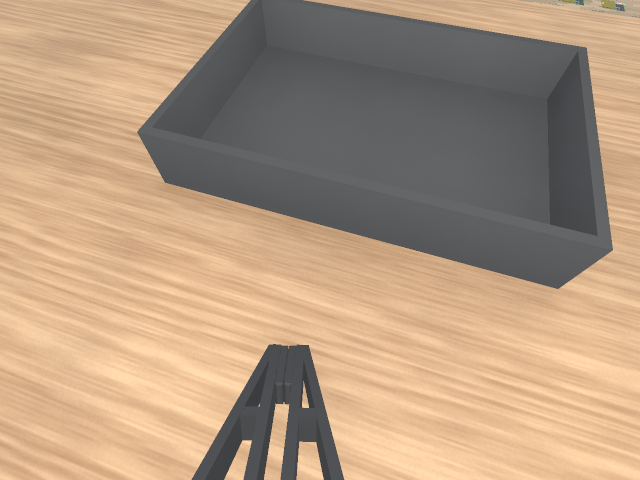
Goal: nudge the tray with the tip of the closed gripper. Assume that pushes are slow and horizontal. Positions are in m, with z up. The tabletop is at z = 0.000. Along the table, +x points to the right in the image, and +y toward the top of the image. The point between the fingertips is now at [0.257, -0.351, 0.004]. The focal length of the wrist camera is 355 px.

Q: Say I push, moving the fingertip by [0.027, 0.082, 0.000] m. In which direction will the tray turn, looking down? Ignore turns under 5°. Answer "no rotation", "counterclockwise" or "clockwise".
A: no rotation
